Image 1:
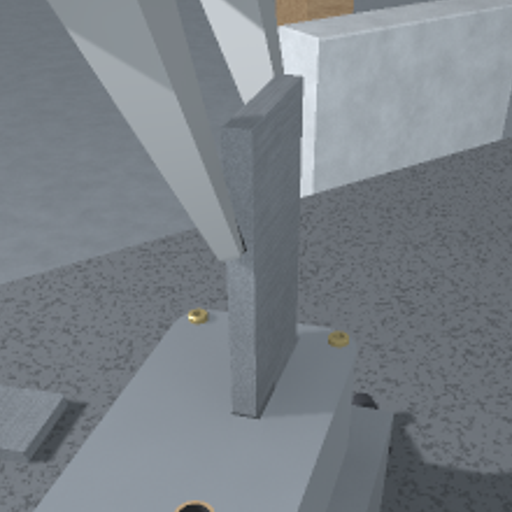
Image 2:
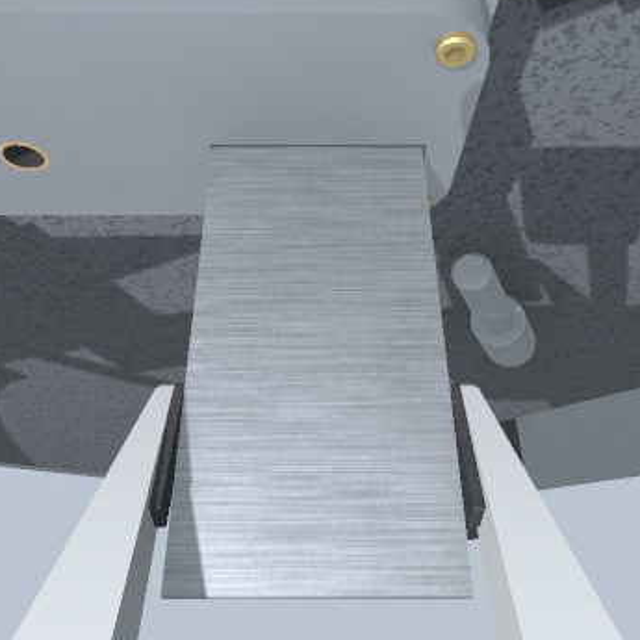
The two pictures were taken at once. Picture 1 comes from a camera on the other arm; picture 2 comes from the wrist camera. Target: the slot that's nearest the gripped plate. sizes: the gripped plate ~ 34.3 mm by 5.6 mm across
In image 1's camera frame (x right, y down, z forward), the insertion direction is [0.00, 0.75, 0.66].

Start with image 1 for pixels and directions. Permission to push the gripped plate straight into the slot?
Yes. It's lined up and straight, so slide it straight in.
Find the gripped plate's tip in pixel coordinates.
[266, 372]
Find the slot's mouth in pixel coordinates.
[268, 372]
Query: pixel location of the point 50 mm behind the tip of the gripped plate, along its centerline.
[265, 165]
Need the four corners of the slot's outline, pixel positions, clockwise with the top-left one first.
[275, 332], [300, 336], [259, 419], [230, 414]
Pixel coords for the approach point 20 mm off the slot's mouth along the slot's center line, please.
[267, 299]
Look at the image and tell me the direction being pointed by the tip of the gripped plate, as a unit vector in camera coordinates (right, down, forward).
[0.00, 0.75, 0.66]
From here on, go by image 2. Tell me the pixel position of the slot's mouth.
[318, 156]
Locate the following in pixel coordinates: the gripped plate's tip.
[317, 156]
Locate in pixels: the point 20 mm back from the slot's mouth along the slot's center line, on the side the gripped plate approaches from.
[318, 263]
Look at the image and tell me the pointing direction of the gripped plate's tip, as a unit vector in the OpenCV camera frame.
[0.00, -0.84, 0.55]
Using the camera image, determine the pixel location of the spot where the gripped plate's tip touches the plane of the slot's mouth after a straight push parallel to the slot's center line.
[317, 155]
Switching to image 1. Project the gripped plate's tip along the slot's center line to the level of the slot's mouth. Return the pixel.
[266, 373]
